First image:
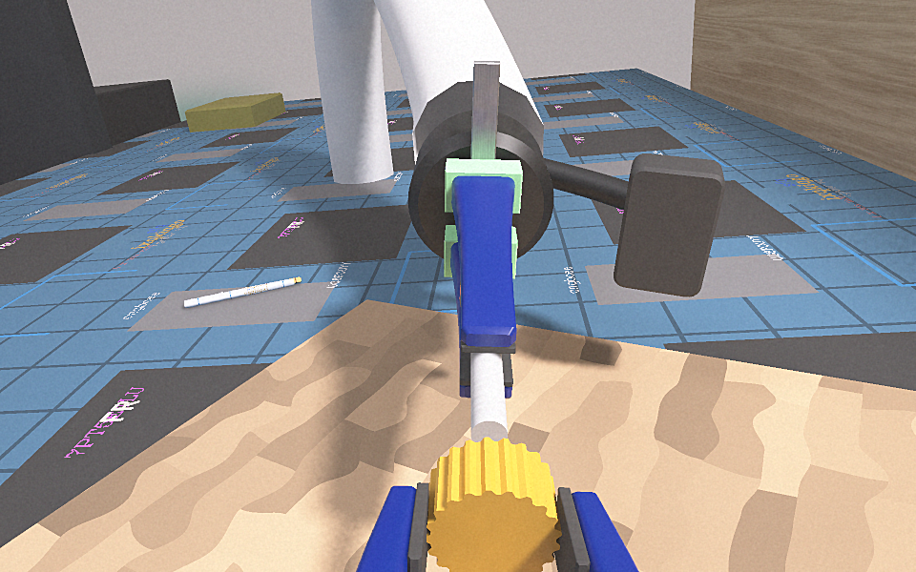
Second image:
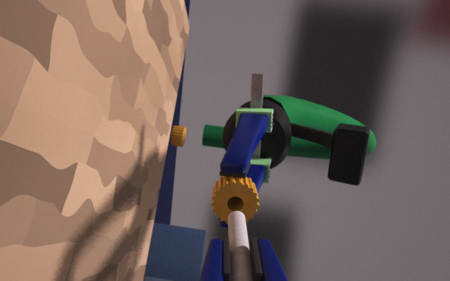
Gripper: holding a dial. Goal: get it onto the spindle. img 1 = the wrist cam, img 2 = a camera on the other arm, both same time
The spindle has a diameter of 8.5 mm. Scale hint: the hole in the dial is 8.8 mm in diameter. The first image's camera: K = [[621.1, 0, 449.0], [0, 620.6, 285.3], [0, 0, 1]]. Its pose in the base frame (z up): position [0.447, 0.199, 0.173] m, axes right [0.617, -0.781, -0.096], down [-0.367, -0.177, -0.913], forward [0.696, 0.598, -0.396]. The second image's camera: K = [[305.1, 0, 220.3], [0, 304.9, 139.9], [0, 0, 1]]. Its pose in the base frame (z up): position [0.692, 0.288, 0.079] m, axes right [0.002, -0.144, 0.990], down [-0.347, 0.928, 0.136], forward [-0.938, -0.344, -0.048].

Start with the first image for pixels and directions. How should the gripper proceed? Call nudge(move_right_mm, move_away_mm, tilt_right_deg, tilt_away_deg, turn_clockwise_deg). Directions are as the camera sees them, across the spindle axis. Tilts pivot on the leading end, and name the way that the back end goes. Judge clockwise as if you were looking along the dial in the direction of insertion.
nudge(0.1, 0.0, 0, 0, 0)
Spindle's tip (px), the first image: [489, 435]
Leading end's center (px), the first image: [490, 484]
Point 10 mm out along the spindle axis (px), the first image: [490, 467]
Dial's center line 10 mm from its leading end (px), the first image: [492, 523]
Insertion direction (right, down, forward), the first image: [0.03, -0.47, 0.88]
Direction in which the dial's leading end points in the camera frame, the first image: [0.03, -0.47, 0.88]
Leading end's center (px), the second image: [235, 203]
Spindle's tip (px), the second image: [236, 218]
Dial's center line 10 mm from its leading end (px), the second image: [234, 195]
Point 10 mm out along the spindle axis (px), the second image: [235, 208]
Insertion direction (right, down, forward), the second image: [-0.01, 0.28, -0.96]
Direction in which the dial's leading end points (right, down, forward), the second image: [-0.01, 0.28, -0.96]
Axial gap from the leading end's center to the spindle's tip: 15 mm
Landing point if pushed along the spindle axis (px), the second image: [236, 218]
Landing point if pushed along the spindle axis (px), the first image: [489, 435]
